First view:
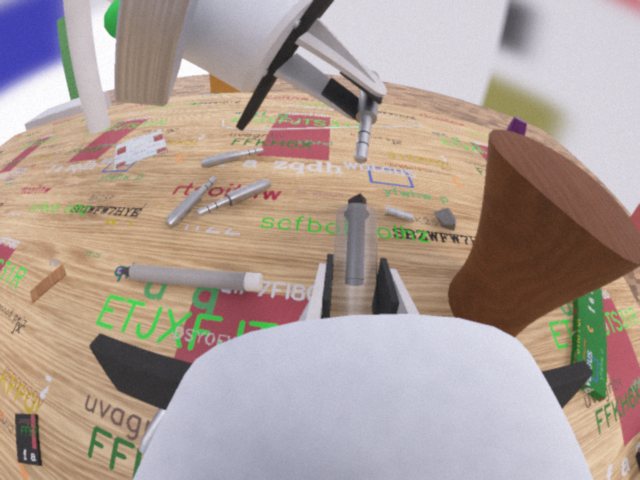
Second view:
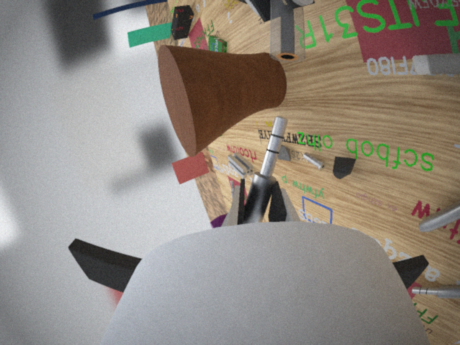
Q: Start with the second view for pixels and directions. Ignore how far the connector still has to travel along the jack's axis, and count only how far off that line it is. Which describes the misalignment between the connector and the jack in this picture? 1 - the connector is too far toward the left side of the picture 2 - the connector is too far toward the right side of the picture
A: 1
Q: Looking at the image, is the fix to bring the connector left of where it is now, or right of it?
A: The fix is to bring it right.
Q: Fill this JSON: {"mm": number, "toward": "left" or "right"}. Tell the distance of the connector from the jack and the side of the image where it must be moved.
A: {"mm": 1.4, "toward": "right"}
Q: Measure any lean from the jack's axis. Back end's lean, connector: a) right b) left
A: b
